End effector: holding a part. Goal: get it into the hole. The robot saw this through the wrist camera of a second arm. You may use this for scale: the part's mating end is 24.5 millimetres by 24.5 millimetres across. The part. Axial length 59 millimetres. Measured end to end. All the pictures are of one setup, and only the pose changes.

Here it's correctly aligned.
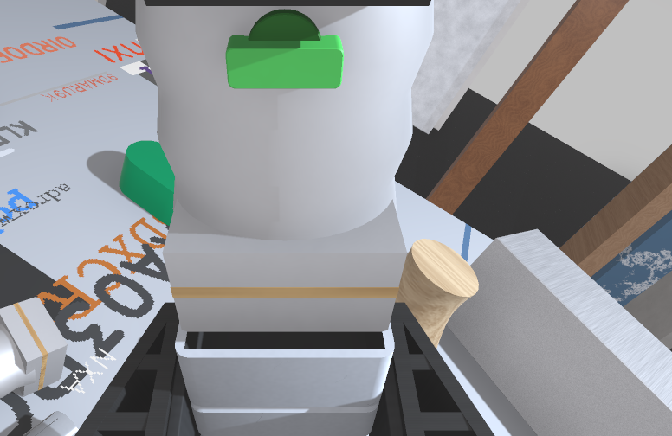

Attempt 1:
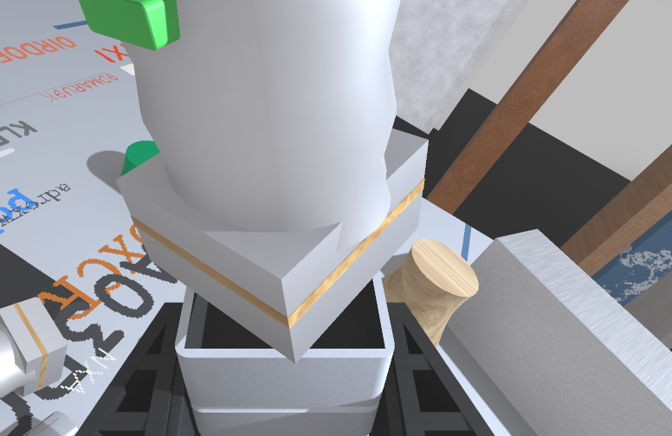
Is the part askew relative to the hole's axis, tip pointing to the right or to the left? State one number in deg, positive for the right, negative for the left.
+6
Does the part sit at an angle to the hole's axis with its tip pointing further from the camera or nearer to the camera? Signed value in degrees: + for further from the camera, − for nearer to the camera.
+1
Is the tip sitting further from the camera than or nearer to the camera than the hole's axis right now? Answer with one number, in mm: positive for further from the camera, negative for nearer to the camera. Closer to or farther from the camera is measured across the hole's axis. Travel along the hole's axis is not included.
-2.1

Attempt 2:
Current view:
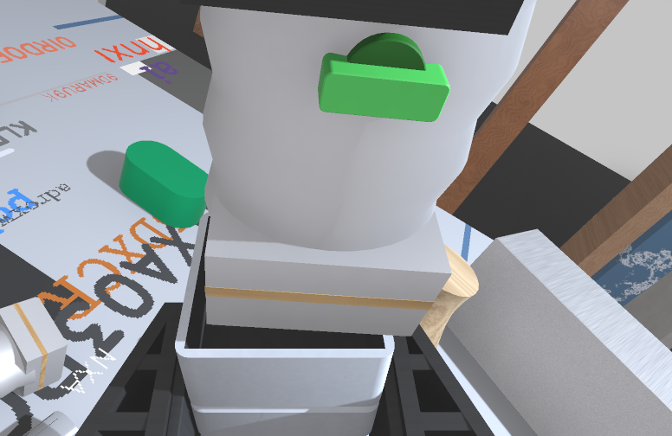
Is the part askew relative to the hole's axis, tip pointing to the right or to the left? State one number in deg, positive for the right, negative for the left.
-6
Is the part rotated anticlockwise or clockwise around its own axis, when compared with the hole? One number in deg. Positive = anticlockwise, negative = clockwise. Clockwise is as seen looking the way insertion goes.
0
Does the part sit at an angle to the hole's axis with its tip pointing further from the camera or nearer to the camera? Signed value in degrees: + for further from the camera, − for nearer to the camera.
+6
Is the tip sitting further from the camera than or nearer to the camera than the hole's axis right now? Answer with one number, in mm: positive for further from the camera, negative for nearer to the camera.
+0.1

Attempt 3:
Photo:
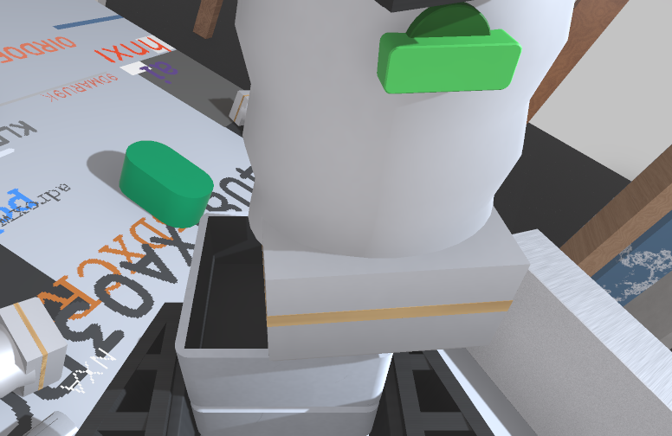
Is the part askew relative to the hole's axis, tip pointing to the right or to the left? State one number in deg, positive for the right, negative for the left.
0
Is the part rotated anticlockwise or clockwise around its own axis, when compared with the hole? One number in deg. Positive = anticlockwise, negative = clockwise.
+5
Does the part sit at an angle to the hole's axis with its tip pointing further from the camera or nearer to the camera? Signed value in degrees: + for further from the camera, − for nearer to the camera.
0
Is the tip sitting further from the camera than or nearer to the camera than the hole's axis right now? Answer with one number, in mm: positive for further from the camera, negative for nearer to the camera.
-3.2

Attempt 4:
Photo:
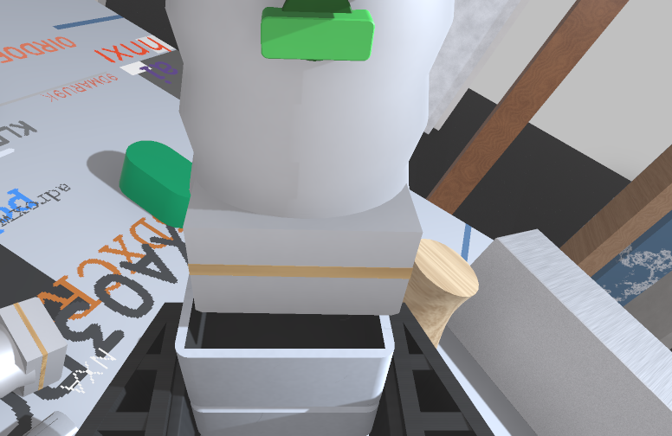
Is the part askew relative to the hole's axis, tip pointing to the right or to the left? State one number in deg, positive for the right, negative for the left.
-1
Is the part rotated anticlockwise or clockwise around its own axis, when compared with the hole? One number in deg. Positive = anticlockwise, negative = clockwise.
0
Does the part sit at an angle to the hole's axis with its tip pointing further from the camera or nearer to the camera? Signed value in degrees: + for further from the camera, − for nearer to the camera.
-1
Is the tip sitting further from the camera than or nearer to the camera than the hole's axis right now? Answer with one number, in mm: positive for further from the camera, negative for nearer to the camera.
+1.9

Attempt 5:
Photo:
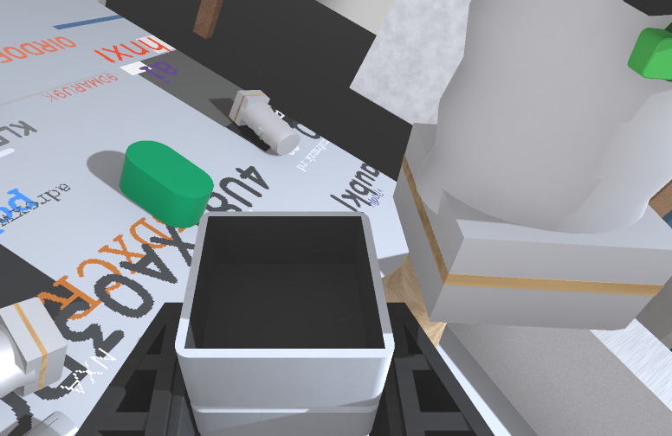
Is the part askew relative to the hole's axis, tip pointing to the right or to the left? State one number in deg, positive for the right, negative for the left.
-4
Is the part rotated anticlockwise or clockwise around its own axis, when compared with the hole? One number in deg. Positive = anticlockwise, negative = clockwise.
0
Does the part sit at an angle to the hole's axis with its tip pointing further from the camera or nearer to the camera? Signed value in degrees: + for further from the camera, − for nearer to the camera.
-3
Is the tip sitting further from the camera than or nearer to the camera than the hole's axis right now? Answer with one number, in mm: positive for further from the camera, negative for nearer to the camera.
+10.0

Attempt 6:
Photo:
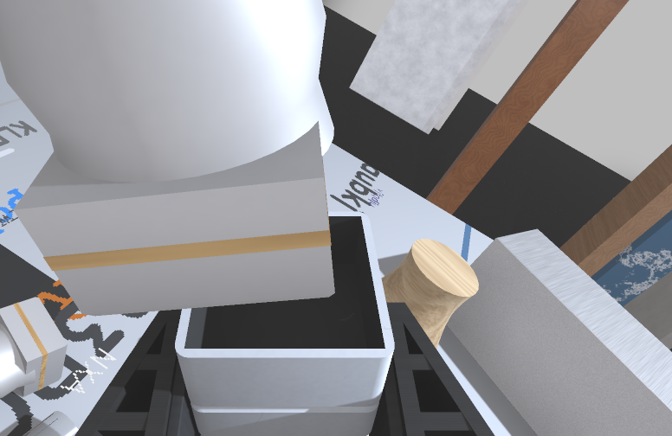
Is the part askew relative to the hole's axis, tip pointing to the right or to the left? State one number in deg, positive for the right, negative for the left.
+7
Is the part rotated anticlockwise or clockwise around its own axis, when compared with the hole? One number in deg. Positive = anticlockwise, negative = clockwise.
0
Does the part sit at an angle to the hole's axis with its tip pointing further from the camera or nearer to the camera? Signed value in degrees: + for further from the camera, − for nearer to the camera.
-2
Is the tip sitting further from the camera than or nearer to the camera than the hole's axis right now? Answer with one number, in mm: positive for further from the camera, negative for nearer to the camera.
-4.4

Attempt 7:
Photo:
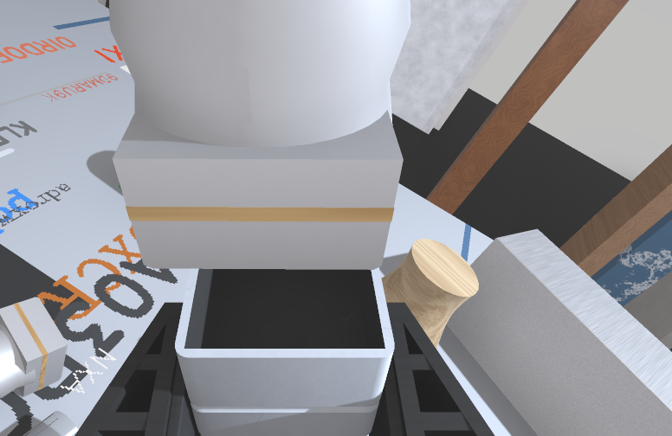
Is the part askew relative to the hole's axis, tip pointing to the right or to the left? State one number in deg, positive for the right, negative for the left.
0
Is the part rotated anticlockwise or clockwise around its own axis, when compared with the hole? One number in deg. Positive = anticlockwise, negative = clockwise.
0
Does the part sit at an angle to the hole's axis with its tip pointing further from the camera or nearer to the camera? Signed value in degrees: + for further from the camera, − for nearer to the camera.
0
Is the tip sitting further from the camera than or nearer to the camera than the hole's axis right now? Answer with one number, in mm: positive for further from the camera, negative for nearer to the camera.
+0.1
